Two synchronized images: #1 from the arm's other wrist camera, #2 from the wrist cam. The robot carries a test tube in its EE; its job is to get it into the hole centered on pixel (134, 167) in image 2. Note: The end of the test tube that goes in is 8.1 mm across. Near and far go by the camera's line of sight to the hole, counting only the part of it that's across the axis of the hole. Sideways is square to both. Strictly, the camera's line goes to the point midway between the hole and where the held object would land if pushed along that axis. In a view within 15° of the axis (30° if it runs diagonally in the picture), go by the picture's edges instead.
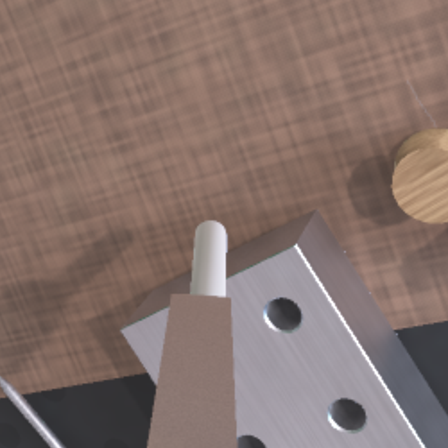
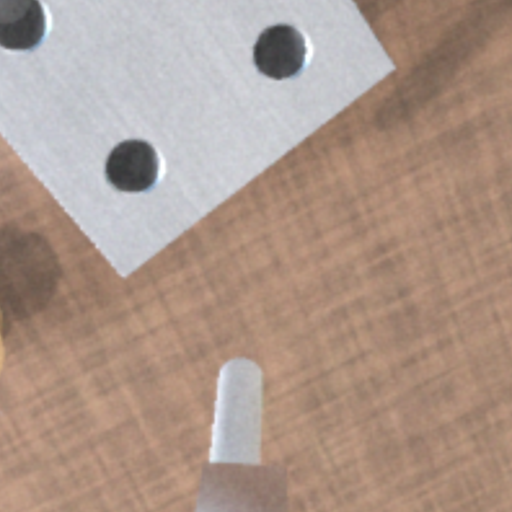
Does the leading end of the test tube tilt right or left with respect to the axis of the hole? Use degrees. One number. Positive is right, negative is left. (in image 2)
14

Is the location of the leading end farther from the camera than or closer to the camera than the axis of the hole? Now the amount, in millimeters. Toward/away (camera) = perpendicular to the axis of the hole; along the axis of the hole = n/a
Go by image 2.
farther, 37 mm

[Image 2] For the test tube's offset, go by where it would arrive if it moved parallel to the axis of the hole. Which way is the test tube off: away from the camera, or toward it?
away

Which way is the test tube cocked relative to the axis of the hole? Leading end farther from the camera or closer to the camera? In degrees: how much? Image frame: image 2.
farther, 10°

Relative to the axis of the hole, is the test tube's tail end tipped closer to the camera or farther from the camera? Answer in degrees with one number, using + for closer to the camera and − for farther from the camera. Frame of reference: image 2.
10
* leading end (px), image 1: (210, 233)
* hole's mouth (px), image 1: (283, 315)
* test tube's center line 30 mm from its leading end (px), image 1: (208, 290)
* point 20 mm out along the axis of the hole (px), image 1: (265, 349)
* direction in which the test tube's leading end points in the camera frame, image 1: [0.07, -0.34, 0.94]
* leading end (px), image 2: (241, 375)
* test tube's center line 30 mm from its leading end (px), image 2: (235, 456)
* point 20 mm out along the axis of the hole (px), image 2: (156, 202)
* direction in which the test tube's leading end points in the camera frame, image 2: [0.07, -0.34, 0.94]
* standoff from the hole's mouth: 25 mm
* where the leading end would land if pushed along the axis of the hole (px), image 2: (208, 320)
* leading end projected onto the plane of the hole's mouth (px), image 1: (238, 200)

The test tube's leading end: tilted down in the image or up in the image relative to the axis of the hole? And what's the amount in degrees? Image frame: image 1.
up, 2°
